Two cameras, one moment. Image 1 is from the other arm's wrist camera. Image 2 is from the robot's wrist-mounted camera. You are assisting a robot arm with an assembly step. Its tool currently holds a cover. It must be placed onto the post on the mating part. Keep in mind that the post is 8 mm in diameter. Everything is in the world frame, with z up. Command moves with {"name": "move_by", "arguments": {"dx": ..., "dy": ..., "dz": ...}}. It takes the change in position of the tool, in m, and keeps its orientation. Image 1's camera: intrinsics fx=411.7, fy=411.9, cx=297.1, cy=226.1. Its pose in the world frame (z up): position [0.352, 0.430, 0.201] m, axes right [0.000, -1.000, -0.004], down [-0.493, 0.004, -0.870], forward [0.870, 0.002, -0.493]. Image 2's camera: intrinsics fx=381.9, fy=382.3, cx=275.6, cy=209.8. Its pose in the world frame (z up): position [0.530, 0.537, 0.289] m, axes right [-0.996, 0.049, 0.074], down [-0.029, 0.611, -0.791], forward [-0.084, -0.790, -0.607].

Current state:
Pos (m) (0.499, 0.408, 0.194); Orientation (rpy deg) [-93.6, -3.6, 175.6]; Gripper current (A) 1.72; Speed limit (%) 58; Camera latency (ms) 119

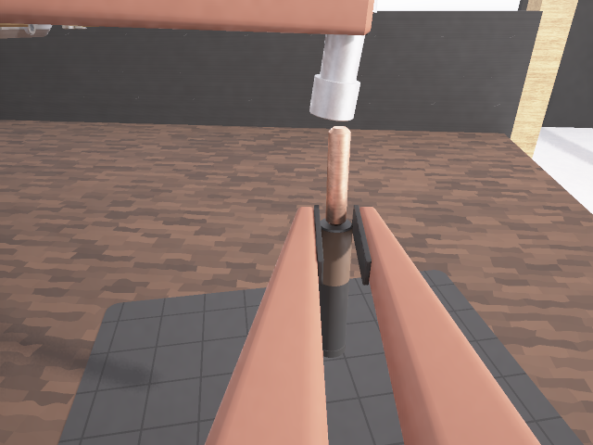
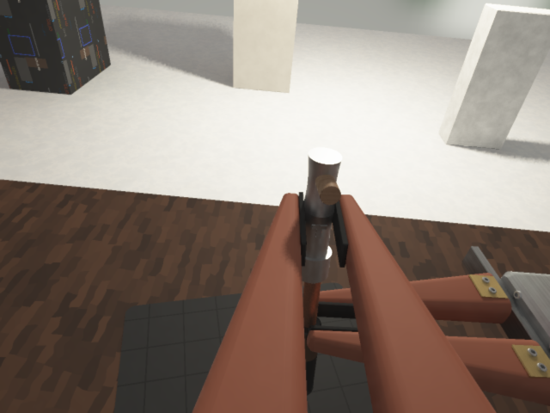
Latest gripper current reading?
1.72 A
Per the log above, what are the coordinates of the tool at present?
(0.499, 0.408, 0.194)
